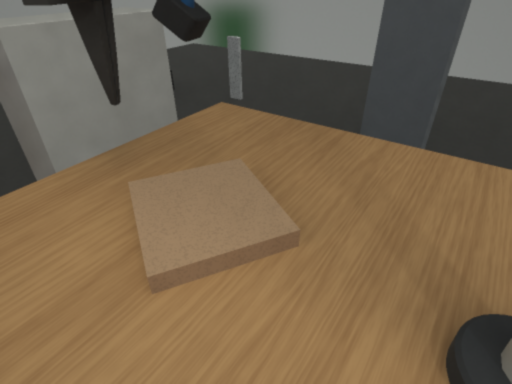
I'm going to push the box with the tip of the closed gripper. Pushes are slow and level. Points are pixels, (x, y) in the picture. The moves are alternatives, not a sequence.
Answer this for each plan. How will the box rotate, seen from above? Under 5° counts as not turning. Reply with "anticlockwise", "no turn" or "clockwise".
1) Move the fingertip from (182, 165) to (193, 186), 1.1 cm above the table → no turn
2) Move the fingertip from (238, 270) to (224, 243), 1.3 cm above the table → no turn
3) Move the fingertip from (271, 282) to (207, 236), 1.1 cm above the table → clockwise
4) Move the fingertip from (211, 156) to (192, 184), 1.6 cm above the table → anticlockwise
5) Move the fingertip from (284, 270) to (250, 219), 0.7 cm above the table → anticlockwise
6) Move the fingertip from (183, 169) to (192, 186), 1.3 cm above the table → no turn
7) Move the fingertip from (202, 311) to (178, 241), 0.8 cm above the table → clockwise
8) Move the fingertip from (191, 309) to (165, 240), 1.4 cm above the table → clockwise
